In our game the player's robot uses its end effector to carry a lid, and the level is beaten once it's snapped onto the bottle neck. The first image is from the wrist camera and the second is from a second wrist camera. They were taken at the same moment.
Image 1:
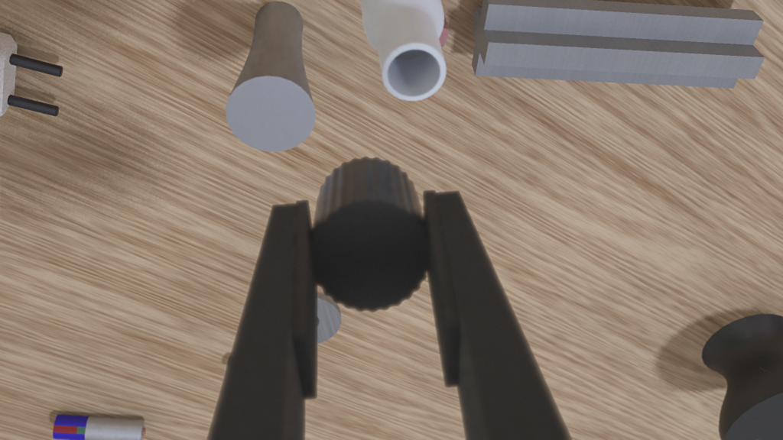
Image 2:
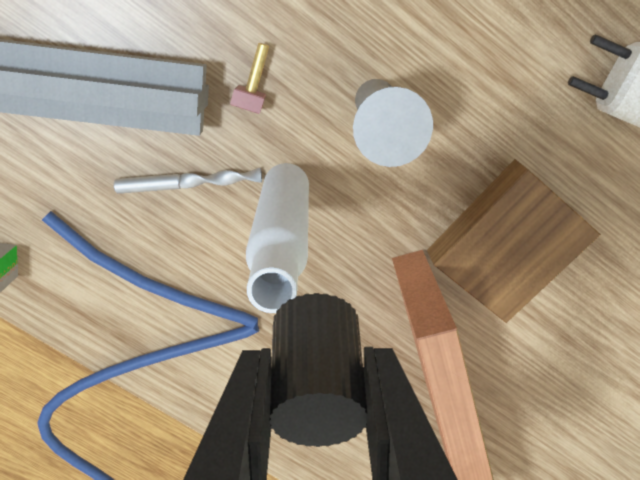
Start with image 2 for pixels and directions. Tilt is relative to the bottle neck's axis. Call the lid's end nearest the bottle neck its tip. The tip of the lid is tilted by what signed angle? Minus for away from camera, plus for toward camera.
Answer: +21°
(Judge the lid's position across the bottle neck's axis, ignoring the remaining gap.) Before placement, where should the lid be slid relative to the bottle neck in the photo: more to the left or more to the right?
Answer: It should be slid more to the left.
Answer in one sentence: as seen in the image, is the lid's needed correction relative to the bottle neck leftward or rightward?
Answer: Its needed correction is leftward.
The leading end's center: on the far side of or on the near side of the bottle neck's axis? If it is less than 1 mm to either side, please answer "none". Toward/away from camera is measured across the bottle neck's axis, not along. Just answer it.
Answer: near side
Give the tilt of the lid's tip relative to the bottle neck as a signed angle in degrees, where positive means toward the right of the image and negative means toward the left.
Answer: -2°
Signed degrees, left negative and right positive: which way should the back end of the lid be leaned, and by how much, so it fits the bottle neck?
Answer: -2°
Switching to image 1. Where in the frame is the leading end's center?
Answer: (368, 206)
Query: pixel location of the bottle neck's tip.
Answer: (414, 73)
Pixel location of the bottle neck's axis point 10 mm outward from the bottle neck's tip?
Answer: (418, 94)
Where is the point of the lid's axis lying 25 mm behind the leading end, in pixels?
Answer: (369, 250)
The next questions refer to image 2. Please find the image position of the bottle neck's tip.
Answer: (271, 291)
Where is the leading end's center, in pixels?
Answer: (315, 322)
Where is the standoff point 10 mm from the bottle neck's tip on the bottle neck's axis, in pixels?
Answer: (269, 305)
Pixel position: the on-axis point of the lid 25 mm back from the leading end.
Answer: (318, 408)
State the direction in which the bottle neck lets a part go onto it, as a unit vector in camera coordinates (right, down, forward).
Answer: [0.00, -0.37, 0.93]
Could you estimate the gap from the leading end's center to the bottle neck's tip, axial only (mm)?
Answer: 37.7 mm
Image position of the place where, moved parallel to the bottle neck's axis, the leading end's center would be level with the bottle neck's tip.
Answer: (315, 262)
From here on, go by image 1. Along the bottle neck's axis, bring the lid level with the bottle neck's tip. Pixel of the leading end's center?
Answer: (360, 111)
